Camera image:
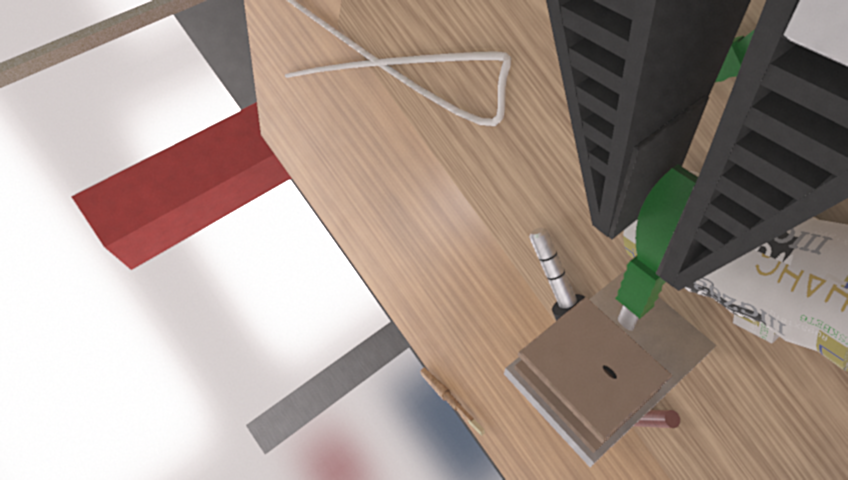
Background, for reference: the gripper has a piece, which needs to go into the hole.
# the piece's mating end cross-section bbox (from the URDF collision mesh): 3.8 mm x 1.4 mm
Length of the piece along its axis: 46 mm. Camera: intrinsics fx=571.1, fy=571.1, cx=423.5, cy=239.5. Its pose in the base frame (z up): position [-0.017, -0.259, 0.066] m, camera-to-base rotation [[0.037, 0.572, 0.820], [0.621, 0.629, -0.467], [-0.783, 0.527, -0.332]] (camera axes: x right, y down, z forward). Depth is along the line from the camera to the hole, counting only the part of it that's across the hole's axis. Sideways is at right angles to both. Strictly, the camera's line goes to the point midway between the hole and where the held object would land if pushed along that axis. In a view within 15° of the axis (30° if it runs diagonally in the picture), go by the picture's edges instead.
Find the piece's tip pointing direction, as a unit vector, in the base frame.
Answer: [1.00, 0.05, -0.03]
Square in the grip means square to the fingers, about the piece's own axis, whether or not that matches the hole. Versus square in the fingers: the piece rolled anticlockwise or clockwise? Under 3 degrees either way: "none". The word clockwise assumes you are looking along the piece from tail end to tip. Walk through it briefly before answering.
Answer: Across its tip, its midline runs from [618, 318] to [632, 330]
Square in the fingers, that would run from [618, 318] to [632, 330]
So it's rolled about 0°
So: none
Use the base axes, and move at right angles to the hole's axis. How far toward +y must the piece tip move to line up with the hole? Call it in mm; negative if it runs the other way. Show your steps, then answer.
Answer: Move to the right ≈ 2.4 mm, along [0.01, 0.97, -0.25]
Move further from the camera ≈ 2.0 mm, along [0.00, -0.25, -0.97]
y: 2.4 × 0.97 + 2.0 × -0.25 = 1.8 mm
So: 1.8
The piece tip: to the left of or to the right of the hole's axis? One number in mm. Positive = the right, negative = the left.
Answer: -2.4
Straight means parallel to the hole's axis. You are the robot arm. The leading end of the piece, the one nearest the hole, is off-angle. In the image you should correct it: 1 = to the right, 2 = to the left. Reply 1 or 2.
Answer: 2
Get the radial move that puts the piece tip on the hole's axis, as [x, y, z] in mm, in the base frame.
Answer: [0.0, 1.9, -2.5]
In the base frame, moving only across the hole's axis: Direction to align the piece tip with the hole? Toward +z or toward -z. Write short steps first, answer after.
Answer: Move to the right ≈ 2.4 mm, along [0.01, 0.97, -0.25]
Move further from the camera ≈ 2.0 mm, along [0.00, -0.25, -0.97]
z: 2.4 × -0.25 + 2.0 × -0.97 = -2.5 mm
So: -z
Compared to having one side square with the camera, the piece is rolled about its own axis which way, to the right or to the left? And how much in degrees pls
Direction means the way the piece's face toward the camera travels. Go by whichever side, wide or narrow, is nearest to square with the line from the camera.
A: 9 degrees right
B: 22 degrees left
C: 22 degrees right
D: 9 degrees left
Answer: B
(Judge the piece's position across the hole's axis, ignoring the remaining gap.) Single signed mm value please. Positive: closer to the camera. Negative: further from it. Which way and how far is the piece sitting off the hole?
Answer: 2.0
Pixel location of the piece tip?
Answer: [625, 324]
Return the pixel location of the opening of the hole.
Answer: [609, 372]
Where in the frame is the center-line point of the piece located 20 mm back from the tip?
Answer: [646, 272]
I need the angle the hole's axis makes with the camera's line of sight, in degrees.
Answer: 26
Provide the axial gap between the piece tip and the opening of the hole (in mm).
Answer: 26.9
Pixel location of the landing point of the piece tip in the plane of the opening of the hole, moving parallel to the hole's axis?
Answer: [596, 372]
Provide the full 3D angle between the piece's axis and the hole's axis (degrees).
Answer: 4
